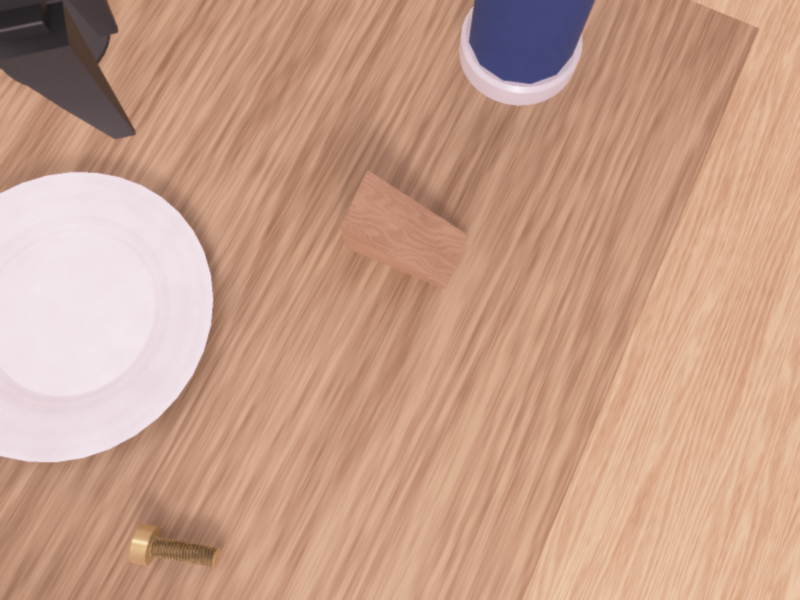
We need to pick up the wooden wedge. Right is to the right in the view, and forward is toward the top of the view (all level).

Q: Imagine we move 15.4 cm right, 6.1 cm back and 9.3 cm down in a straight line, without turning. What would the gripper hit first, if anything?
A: Nothing
